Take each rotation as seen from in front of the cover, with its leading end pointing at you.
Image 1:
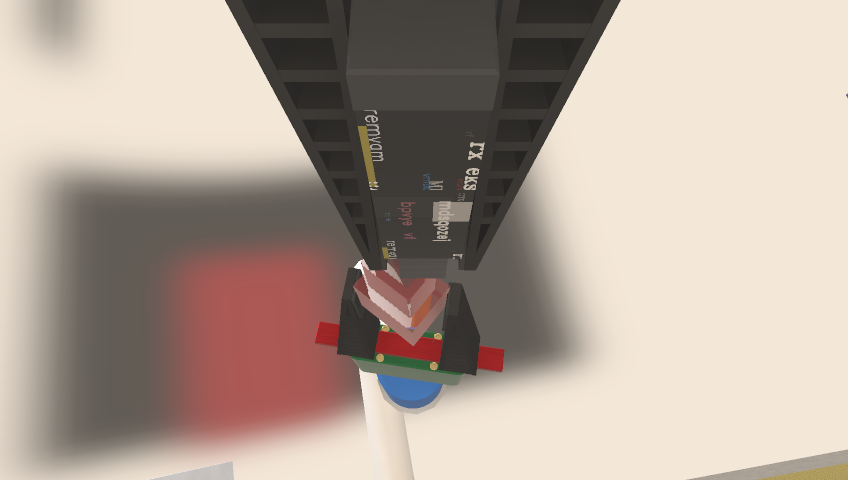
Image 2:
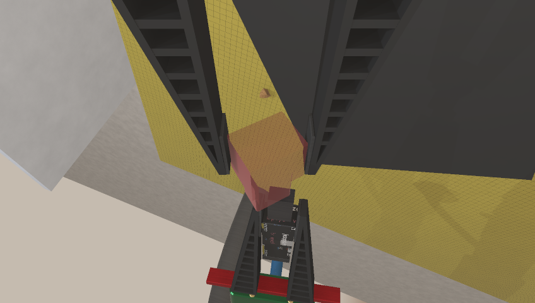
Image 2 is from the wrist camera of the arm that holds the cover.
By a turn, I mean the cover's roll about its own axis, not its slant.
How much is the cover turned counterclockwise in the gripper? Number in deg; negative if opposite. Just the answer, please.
-30
